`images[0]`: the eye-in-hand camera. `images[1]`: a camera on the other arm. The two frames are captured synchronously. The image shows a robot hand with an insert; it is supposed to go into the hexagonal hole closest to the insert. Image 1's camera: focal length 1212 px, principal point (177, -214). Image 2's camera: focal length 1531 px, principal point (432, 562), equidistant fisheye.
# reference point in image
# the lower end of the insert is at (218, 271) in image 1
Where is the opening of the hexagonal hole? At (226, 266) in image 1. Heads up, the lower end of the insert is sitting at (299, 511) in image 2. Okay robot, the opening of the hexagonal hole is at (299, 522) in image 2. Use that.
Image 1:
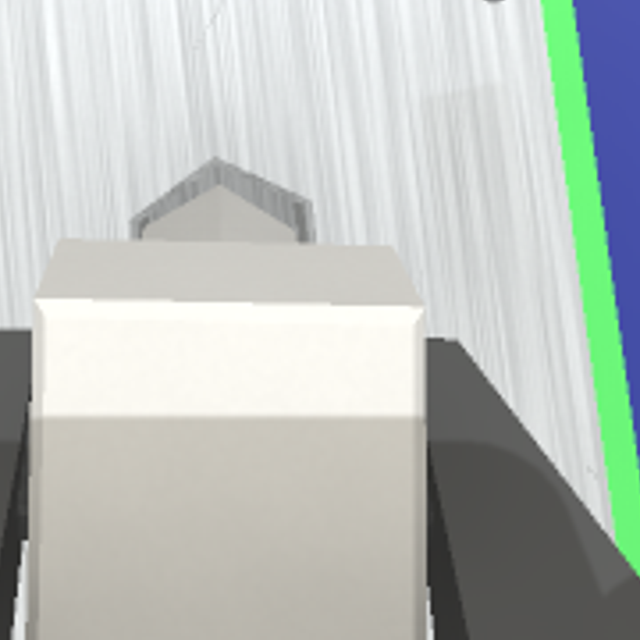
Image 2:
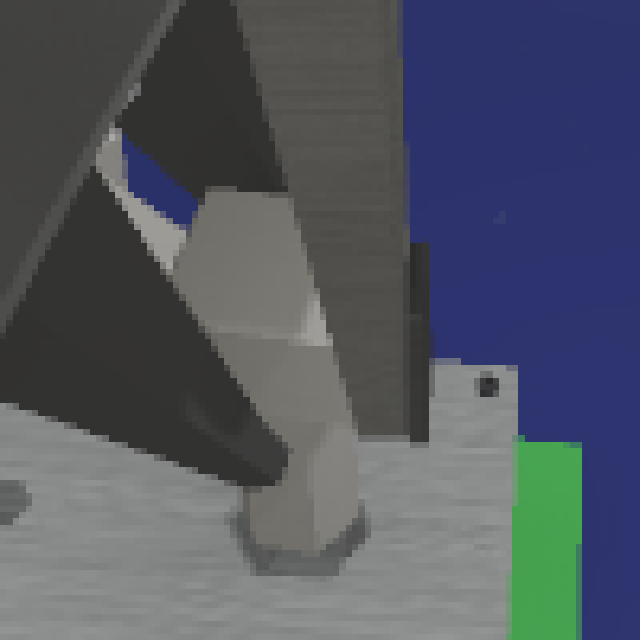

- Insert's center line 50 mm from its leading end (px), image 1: (225, 478)
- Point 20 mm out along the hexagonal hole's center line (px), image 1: (231, 321)
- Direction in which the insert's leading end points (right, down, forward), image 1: [0.02, 0.09, 1.00]
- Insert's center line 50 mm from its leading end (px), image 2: (278, 287)
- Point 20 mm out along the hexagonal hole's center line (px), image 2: (294, 444)
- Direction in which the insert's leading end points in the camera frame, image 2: [-0.01, 0.59, 0.81]
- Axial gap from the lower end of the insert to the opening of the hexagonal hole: 0.0019 m
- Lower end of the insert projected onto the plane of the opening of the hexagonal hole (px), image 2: (300, 518)
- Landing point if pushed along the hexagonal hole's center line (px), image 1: (218, 266)
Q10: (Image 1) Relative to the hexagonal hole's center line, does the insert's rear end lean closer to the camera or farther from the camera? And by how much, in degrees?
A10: Farther, 1°
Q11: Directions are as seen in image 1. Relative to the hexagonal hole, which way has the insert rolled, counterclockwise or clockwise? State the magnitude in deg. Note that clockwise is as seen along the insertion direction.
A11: Clockwise, 7°
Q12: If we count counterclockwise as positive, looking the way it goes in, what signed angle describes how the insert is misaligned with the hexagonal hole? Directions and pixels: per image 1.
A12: -7°
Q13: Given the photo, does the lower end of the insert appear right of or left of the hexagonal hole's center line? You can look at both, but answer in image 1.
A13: Left
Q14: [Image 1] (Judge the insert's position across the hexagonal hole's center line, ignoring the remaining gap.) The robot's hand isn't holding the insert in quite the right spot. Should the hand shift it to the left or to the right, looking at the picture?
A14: It should shift it to the right.
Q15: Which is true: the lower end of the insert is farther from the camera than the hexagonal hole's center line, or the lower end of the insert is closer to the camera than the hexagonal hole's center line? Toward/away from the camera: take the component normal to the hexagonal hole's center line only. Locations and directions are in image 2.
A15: Farther
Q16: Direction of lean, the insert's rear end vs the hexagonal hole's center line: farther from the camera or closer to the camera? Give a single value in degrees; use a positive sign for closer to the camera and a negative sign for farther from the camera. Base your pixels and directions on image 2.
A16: -1
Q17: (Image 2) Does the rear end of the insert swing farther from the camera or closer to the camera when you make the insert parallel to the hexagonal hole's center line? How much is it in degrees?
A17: Closer, 1°
